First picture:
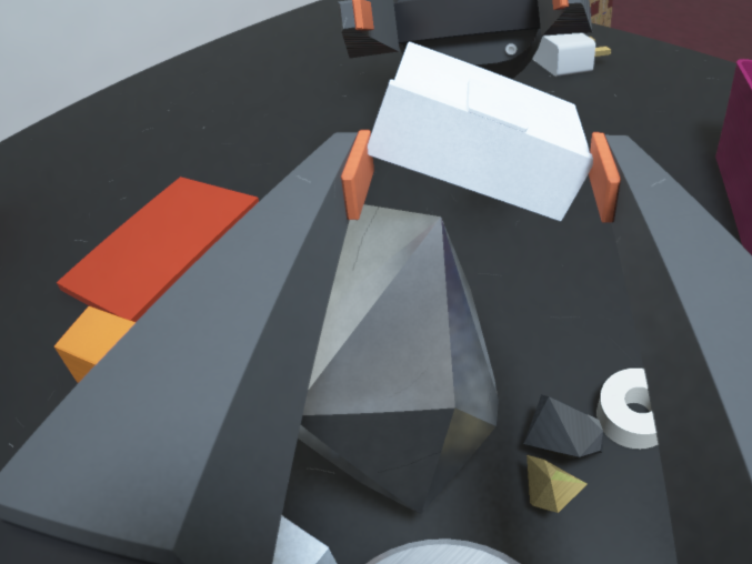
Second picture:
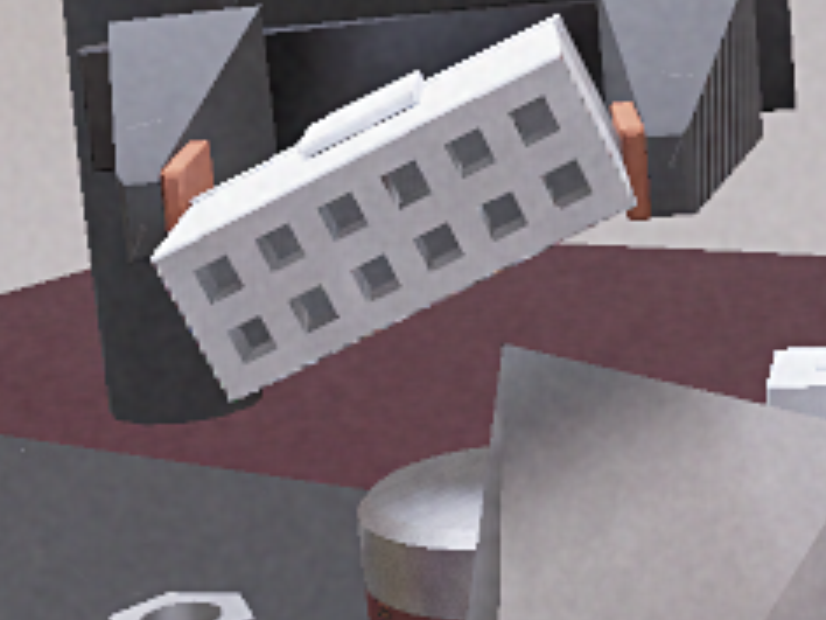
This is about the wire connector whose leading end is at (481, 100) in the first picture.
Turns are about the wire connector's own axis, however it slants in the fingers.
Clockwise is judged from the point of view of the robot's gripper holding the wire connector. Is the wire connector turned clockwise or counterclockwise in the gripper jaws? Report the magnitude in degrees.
22° clockwise
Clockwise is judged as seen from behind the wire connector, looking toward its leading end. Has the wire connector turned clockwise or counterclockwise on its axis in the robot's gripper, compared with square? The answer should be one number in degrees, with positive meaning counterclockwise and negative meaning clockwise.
-22
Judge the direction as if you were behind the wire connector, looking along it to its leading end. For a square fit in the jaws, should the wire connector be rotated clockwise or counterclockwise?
Counterclockwise
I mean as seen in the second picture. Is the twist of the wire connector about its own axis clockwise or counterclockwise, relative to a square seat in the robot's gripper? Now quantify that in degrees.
22° counterclockwise
